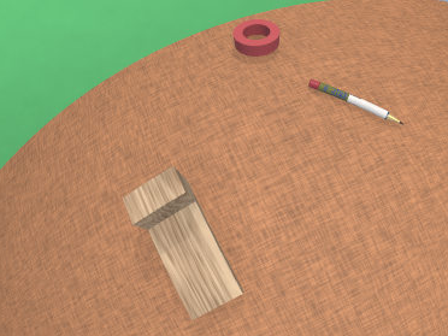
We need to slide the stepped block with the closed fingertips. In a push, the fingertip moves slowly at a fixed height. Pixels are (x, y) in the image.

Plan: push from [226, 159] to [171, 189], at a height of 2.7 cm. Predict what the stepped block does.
It slides, and turns counterclockwise by about 20° (seen from above).
